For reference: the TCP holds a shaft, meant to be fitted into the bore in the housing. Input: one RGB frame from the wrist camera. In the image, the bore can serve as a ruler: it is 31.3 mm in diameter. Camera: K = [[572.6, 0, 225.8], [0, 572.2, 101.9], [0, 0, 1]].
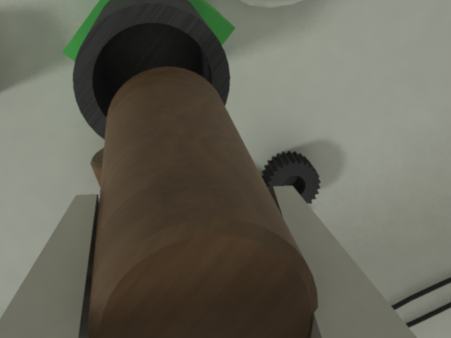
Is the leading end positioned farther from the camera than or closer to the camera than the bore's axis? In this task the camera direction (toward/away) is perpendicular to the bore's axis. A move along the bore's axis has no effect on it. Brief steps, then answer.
Leading end at (166, 122), bore at (152, 81)
Gap along the axis ≈ 11.7 mm
Pushed straight in, it lands at (165, 109)
Its miss has a component of 28.3 px farther from the camera
Scale that way ≈ 3.64 px/mm
Offset = 28.3 / 3.64 = 7.8 mm
Final answer: Farther
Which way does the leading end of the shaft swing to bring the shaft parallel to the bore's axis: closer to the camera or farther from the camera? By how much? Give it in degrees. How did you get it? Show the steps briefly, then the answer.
If it were straight, the shaft would be seen about 18° from end-on
It's seen about 20° from end-on
Its rear end leans 20 - 18 = 2° farther from the camera, so its leading end points closer to the camera
Final answer: 2° farther
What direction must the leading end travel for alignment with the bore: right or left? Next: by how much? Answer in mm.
2.4 mm left
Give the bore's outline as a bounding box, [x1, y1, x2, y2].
[92, 22, 211, 137]
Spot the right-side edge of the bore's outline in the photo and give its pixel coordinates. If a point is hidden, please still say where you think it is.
(211, 76)
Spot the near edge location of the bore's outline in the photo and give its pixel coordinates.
(146, 22)
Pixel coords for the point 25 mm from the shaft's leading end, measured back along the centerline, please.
(175, 163)
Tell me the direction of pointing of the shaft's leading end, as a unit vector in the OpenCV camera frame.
[-0.17, -0.31, 0.94]
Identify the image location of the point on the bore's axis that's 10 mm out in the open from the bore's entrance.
(153, 91)
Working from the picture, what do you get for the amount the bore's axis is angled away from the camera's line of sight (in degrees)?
14
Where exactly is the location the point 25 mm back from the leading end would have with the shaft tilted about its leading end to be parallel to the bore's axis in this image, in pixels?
(171, 159)
